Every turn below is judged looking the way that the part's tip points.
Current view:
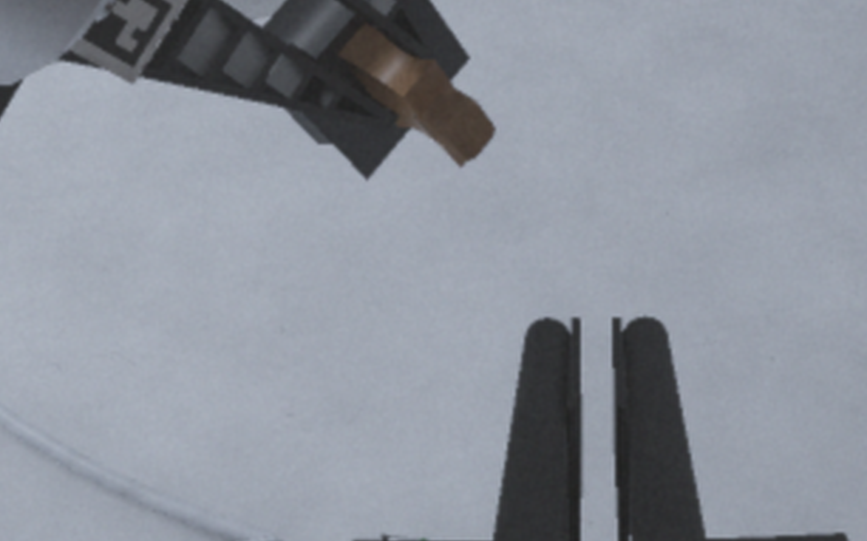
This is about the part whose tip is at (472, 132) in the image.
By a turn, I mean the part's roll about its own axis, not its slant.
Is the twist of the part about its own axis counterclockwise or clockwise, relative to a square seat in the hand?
counterclockwise

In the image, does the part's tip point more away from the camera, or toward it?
toward
